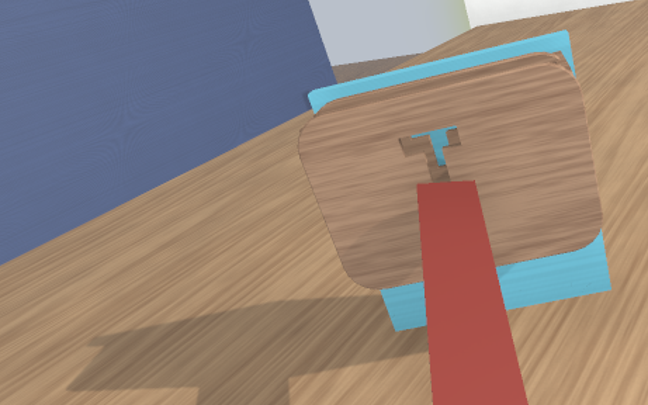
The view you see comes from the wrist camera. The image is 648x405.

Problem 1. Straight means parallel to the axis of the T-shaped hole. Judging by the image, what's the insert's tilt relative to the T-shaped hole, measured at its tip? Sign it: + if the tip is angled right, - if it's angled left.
-10°
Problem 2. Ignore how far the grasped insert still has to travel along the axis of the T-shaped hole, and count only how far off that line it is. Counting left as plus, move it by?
6 mm
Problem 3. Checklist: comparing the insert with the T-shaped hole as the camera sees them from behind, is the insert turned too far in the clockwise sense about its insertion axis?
Yes
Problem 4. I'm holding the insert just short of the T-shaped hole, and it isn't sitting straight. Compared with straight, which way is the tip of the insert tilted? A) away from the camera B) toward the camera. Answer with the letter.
B
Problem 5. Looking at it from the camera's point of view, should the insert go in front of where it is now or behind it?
front
